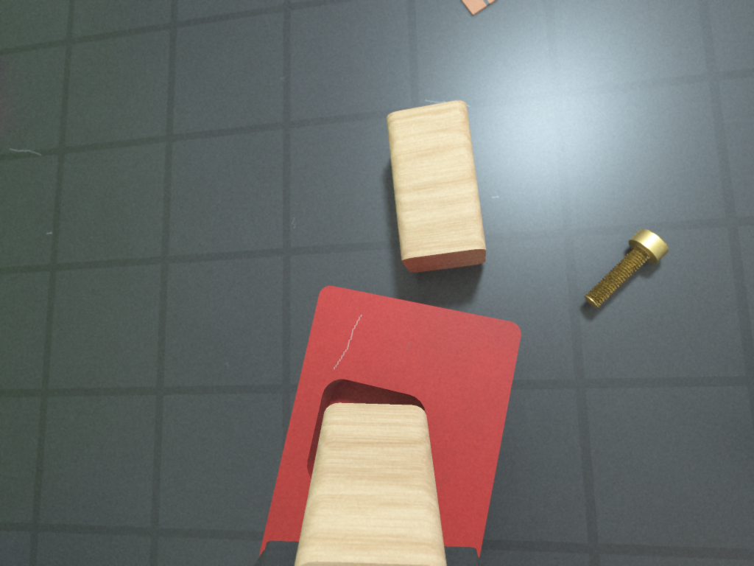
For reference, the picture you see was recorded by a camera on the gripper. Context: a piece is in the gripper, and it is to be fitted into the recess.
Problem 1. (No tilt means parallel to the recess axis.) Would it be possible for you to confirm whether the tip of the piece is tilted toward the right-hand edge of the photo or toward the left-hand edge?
It is tilted toward the left-hand edge.
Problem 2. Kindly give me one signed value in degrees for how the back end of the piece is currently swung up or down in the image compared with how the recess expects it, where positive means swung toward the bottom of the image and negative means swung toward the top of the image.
+28°
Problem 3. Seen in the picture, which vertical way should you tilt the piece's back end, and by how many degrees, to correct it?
Up, 28°
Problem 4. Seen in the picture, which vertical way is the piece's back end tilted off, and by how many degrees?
Down, 28°
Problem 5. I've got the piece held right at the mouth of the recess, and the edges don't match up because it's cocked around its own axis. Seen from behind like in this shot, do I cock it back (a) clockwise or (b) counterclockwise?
a
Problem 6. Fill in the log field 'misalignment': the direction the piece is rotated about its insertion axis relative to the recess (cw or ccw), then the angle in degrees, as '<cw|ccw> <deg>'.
ccw 8
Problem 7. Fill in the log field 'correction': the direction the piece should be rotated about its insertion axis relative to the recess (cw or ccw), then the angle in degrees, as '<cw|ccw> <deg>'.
cw 8
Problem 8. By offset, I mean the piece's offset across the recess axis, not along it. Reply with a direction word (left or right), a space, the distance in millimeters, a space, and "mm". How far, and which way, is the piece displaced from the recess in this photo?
right 4.2 mm
